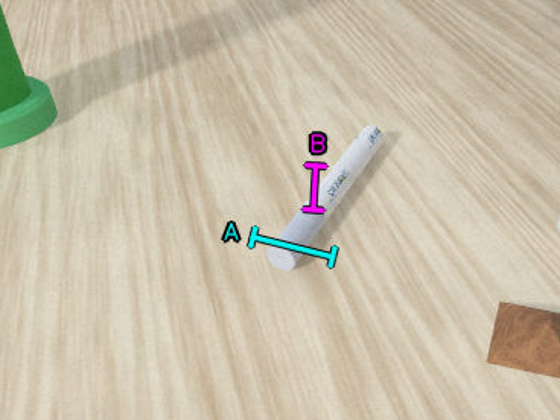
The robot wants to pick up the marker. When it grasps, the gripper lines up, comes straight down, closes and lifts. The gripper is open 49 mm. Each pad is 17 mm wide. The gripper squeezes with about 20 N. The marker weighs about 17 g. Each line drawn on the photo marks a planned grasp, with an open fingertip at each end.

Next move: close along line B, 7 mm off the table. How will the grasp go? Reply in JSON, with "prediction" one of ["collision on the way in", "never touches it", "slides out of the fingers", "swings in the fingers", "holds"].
{"prediction": "collision on the way in"}
